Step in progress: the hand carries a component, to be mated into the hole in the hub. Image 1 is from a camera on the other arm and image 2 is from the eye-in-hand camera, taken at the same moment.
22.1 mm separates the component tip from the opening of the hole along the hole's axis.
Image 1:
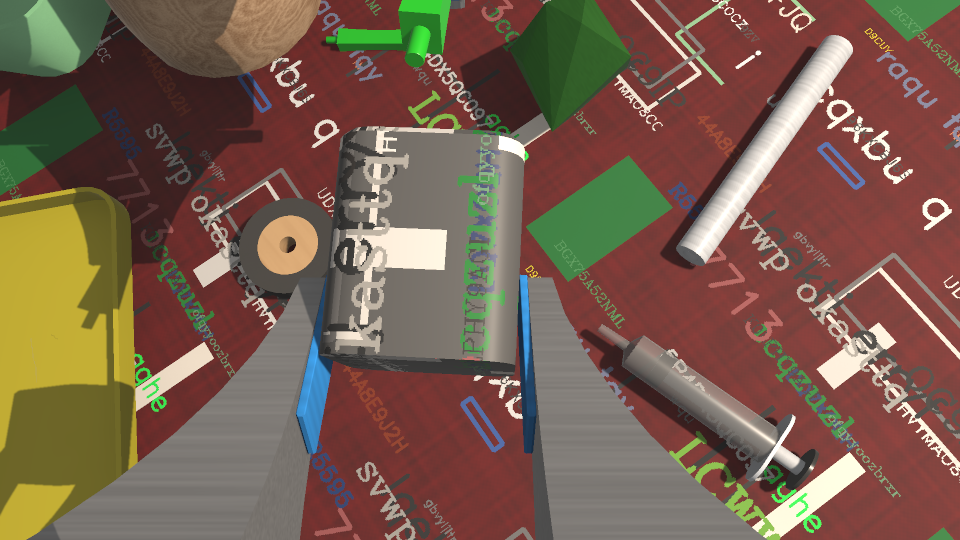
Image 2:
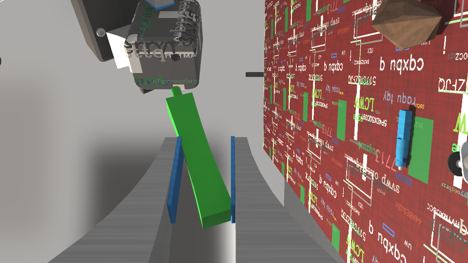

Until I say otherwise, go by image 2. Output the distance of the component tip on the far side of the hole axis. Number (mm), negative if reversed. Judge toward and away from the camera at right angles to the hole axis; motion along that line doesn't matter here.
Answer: -3
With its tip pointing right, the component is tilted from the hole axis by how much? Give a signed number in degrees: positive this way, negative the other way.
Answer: -19
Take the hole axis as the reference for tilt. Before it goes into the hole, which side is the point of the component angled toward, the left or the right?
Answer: It's angled toward the left.
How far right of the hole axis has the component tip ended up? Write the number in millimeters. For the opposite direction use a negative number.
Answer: 2
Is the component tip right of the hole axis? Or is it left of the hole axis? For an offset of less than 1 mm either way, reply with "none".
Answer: Right
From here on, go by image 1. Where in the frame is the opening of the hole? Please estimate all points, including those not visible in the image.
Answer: (415, 173)
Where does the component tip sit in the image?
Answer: (414, 60)
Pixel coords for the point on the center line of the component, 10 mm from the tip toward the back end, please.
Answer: (423, 21)
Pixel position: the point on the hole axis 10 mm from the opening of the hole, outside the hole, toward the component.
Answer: (420, 118)
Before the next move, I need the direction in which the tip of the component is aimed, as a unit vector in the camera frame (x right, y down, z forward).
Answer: [-0.13, 0.85, -0.50]
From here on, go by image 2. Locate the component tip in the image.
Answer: (175, 89)
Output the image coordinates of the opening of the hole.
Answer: (175, 57)
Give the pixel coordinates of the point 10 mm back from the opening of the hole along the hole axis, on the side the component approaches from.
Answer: (173, 73)
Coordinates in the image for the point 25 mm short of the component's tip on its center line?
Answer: (193, 142)
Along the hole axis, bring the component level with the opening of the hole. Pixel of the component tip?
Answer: (181, 53)
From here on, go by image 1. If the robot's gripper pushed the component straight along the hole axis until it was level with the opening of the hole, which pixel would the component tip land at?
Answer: (404, 178)
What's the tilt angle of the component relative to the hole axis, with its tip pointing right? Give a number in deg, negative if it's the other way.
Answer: -7
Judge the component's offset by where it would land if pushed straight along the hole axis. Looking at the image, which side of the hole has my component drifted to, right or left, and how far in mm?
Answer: Left, 2 mm
